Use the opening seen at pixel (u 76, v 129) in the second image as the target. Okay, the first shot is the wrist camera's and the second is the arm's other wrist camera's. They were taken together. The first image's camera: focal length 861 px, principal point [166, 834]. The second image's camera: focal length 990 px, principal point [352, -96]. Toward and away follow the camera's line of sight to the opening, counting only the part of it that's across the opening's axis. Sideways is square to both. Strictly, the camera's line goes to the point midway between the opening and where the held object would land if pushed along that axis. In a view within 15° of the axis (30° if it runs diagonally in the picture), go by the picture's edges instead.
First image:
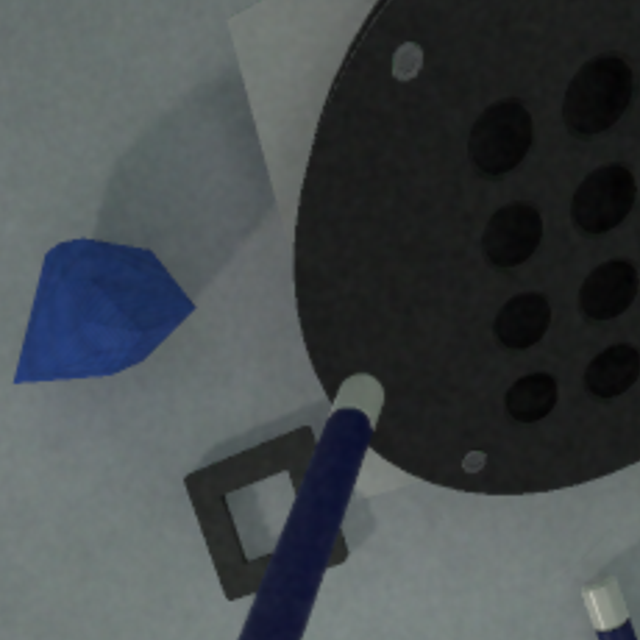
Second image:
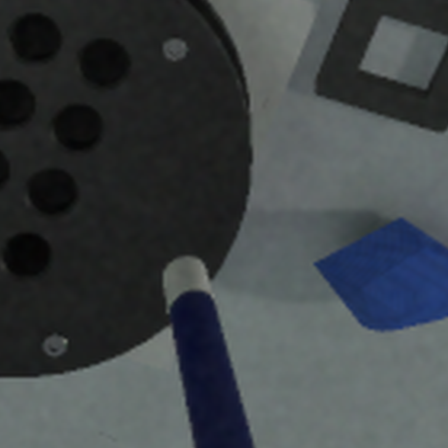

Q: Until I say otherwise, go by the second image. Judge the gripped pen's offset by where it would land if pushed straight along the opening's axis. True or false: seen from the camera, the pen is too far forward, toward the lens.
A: False
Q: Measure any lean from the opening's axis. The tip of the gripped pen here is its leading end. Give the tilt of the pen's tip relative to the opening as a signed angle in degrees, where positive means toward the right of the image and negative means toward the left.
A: -10°
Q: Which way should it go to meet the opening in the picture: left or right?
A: Left
